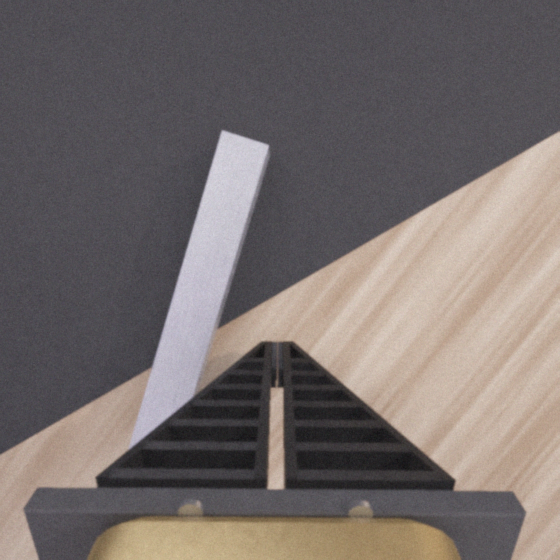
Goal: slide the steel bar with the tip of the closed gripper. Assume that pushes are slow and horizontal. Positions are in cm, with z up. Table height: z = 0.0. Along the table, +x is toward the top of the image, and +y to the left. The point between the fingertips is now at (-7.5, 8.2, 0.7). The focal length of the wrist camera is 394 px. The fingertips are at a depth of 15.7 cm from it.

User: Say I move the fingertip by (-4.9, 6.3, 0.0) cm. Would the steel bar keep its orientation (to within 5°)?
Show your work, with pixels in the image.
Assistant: The push goes from (277, 350) to (121, 468).
In the image, it goes mostly left.
The center of mass is at (192, 327).
The push's line passes below the center of mass.
Pushing left, below the center of mass, turns it clockwise.
Answer: No.

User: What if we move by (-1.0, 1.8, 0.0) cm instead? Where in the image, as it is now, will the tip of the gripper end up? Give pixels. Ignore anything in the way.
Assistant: (233, 376)

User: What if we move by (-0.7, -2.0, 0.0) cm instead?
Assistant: (328, 368)
